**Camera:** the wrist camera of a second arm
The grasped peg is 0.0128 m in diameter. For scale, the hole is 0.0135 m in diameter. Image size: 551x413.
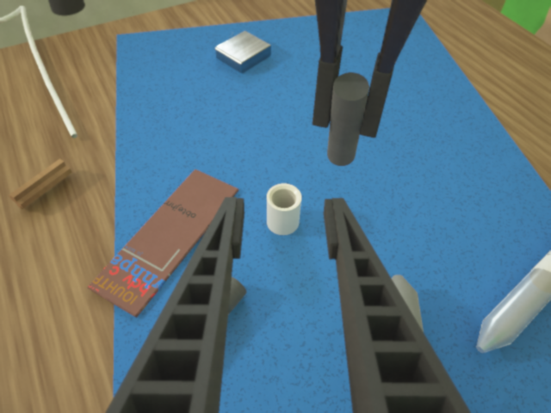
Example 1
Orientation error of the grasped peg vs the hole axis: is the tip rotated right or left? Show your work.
Tip at (341,153)
30 mm back along its center line: (347,114)
If it were straight, that would be at (350,101)
The difference has a component of 3.0 px left
At about 2.53 px/mm, that's 3.0 / 2.53 = 1.2 mm
Its tail end leans asin(1.2 / 30) = 2° that way, so its tip points right
Answer: Right
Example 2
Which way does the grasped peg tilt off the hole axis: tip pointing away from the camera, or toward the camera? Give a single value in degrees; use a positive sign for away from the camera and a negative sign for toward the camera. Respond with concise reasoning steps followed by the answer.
Tip at (341,153)
30 mm back along its center line: (347,114)
If it were straight, that would be at (350,101)
The difference has a component of 11.5 px toward the camera
At about 1.65 px/mm, that's 11.5 / 1.65 = 7.0 mm
Its tail end leans asin(7.0 / 30) = 13° that way, so its tip points away from the camera
Answer: 13
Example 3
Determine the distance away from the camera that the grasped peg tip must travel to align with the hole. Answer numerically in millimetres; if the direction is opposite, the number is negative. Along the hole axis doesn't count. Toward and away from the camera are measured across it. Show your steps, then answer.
Tip at (341,153), hole at (284,196)
Gap along the axis ≈ 41.8 mm
Pushed straight in, it lands at (330,209)
Its miss has a component of 7.0 px toward the camera
Scale that way ≈ 1.48 px/mm
Offset = 7.0 / 1.48 = 4.7 mm
Answer: 4.7
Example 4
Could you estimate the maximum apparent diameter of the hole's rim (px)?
25 px
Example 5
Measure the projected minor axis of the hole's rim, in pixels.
19 px
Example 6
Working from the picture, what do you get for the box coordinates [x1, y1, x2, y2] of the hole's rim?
[271, 187, 296, 206]
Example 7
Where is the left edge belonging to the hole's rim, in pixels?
(271,195)
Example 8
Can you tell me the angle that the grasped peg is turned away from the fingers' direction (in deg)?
14°
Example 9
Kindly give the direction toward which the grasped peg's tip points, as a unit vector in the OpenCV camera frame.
[0.05, 0.41, 0.91]
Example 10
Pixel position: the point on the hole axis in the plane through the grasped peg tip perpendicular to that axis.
(286,140)
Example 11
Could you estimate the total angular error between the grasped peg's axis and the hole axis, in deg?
14°
